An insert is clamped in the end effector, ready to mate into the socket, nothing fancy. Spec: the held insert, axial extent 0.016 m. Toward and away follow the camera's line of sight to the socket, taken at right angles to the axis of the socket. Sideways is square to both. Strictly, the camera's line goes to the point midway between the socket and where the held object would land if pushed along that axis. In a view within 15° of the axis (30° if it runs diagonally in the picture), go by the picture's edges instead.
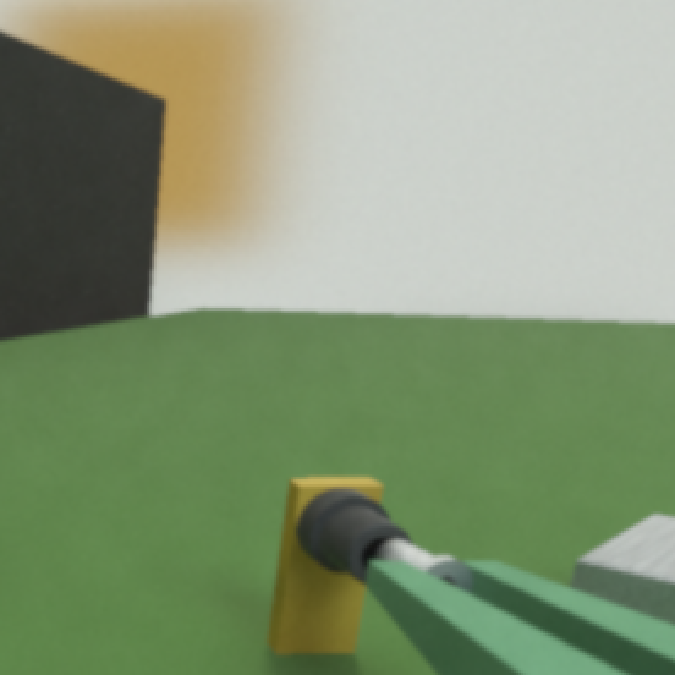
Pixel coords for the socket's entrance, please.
(380, 555)
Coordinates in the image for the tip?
(393, 558)
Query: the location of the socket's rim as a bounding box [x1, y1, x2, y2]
[360, 536, 401, 574]
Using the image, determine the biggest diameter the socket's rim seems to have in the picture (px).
43 px
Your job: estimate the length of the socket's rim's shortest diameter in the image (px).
36 px
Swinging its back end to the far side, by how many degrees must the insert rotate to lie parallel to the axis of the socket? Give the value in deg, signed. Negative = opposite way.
-0.7
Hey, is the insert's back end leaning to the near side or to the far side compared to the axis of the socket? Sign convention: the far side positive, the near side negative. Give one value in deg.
0.7
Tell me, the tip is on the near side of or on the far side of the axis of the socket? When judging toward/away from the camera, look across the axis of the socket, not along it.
Far side
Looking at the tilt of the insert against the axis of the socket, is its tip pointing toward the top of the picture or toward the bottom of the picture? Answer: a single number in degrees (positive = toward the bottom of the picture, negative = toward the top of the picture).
2.1
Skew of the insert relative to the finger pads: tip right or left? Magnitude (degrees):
Hard to tell from this view: probably between 48.0° left and 31.0° right. A closer look or another angle would help.
